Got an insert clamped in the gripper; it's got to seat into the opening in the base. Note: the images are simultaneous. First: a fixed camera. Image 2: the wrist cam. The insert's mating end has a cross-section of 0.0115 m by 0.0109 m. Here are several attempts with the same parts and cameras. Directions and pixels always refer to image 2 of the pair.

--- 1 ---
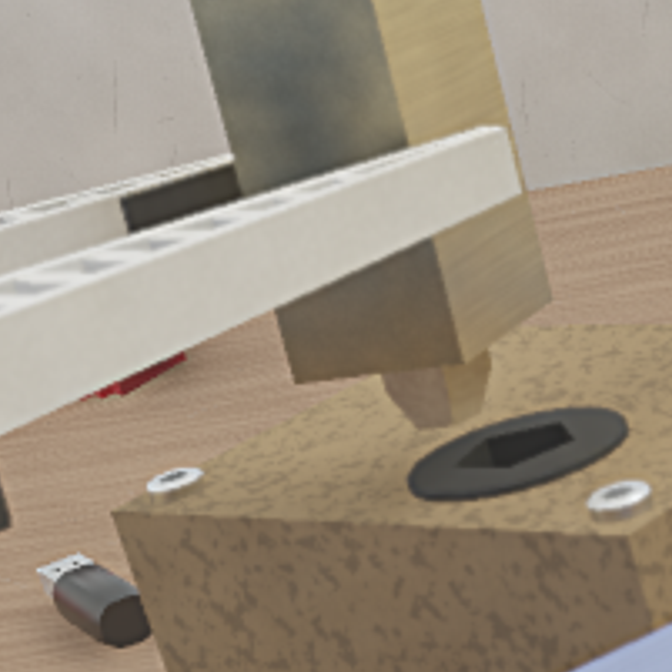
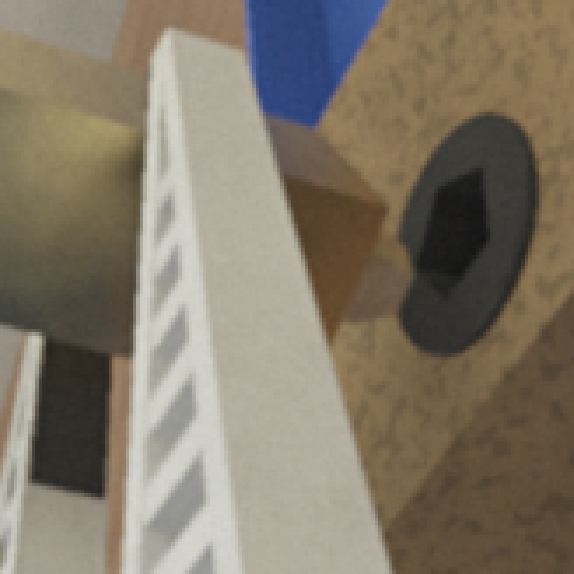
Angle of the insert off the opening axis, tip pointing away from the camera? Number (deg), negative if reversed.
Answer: -2

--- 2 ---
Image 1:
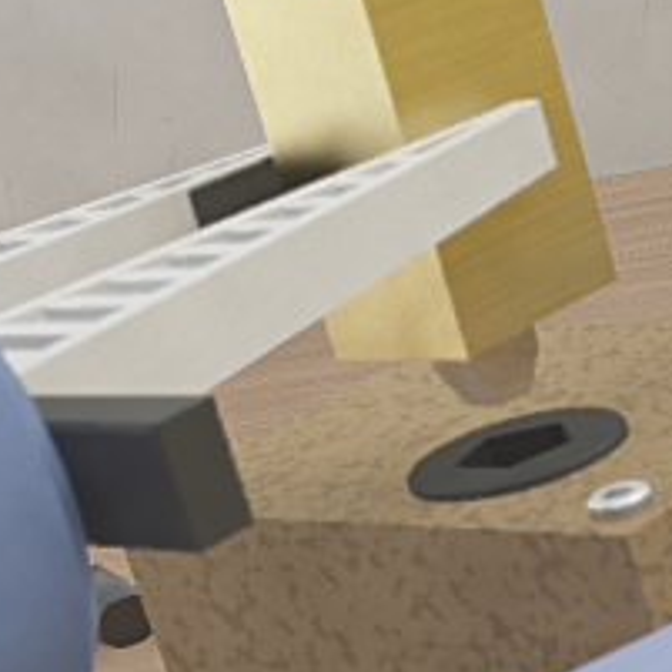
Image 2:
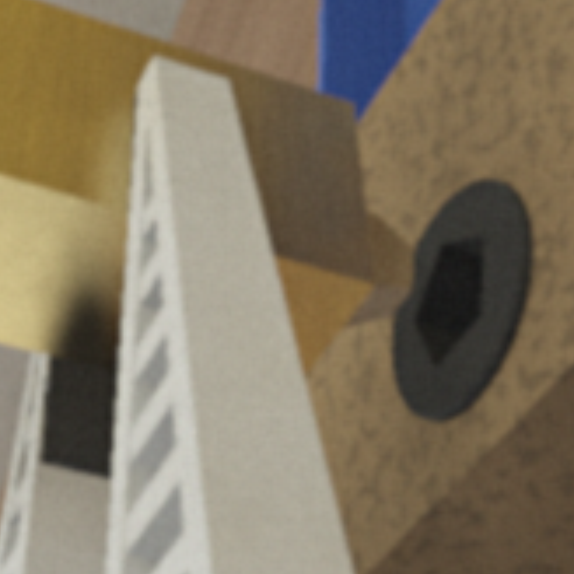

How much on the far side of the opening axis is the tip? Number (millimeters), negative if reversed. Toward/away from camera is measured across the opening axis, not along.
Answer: 0

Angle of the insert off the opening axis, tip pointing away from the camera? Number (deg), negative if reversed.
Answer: 0

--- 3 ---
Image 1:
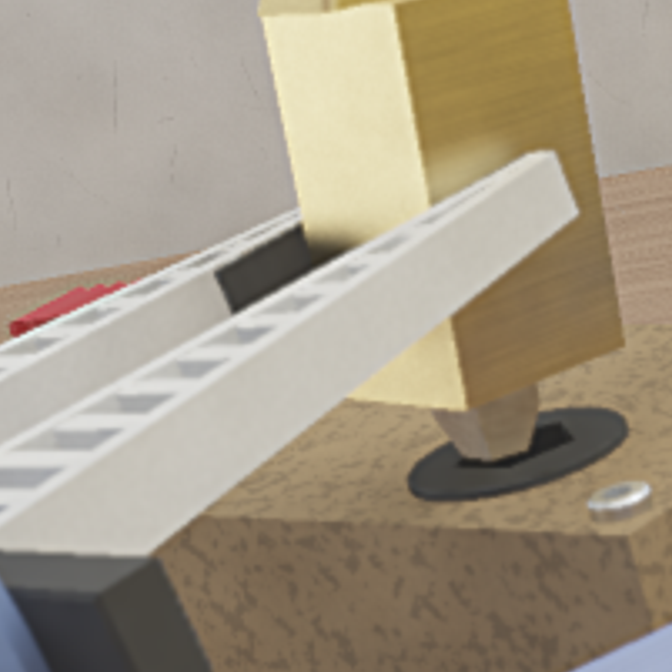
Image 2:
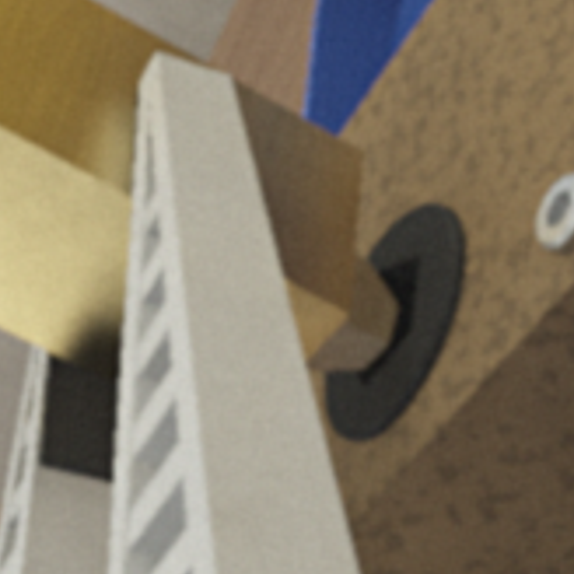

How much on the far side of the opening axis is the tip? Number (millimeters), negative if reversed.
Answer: -1

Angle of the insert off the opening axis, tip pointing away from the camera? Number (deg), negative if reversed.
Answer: -2

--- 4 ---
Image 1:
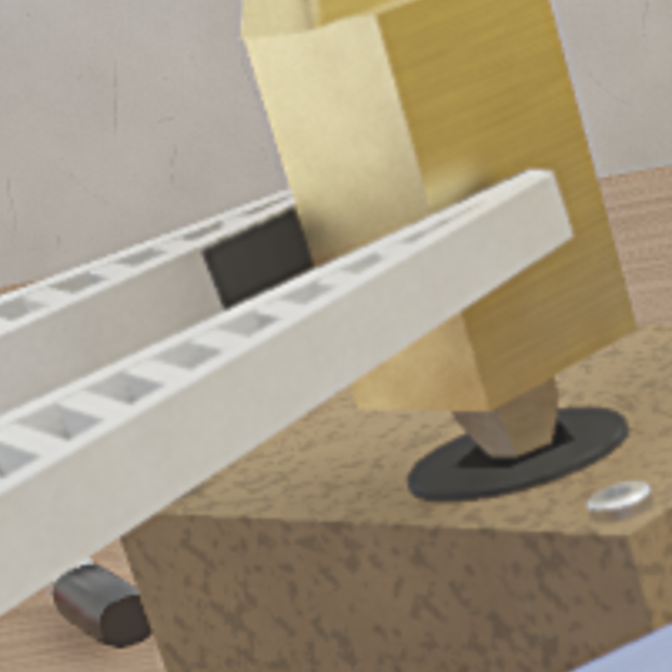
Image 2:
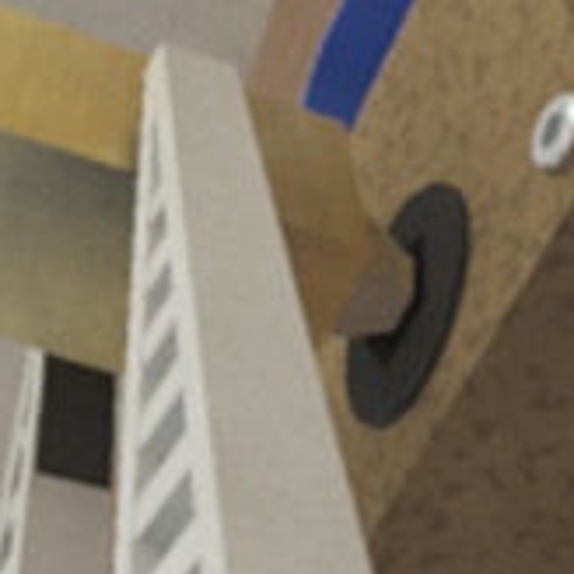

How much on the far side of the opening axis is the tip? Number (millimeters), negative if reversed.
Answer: 0

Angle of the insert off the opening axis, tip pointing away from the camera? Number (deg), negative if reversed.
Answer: 0

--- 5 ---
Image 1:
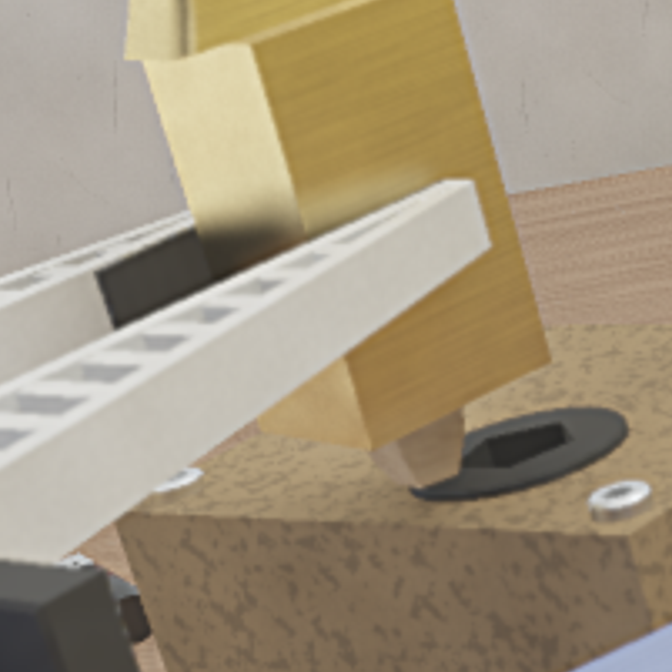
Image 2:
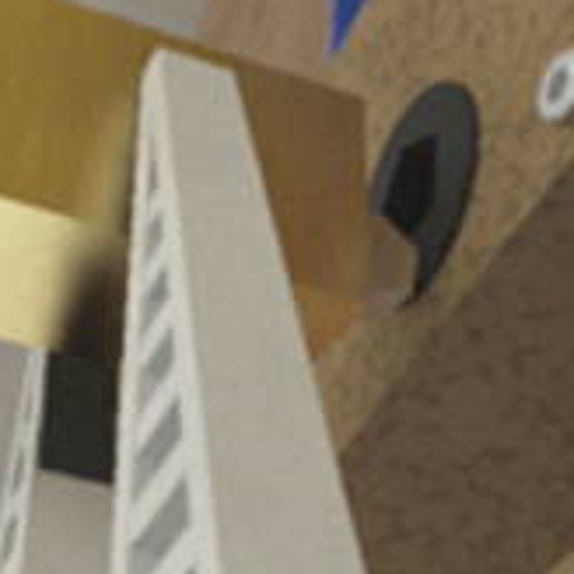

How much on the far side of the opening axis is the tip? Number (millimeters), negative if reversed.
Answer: -9

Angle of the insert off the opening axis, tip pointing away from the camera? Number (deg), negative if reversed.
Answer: 2
